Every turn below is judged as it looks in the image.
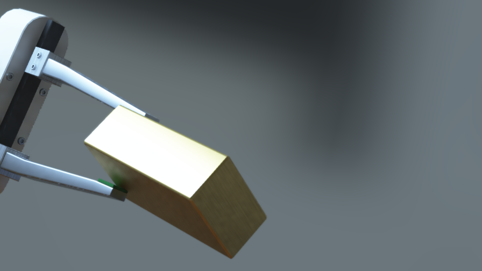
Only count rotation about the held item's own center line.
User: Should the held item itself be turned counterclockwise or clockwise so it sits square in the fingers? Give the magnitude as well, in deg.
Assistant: 22.5° counterclockwise
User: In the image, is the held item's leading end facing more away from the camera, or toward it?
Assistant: toward
